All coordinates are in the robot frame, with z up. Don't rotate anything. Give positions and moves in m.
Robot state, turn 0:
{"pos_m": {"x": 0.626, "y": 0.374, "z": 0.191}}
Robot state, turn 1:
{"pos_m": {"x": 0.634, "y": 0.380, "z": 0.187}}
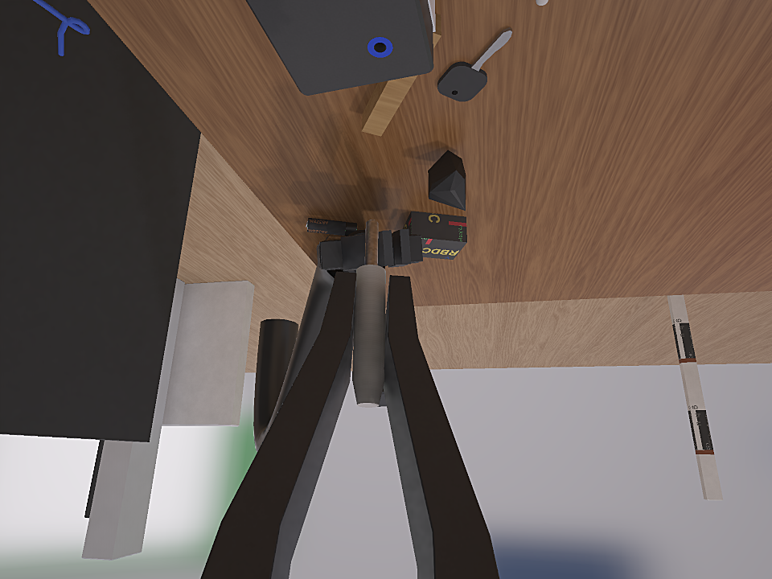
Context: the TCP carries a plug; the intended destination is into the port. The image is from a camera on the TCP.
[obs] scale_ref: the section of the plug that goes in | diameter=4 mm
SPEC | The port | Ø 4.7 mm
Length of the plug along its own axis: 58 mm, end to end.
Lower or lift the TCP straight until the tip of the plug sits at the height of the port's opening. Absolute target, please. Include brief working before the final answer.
Now at {"x": 0.634, "y": 0.380, "z": 0.187}
Move by {"x": 0.000, "y": 0.000, "z": -0.073}
x: 0.634 + 0.000 = 0.634
y: 0.380 + 0.000 = 0.380
z: 0.187 - 0.073 = 0.114
=> {"x": 0.634, "y": 0.380, "z": 0.114}

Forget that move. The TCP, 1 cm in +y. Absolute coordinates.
{"x": 0.634, "y": 0.390, "z": 0.187}

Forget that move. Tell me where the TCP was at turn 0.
{"x": 0.626, "y": 0.374, "z": 0.191}
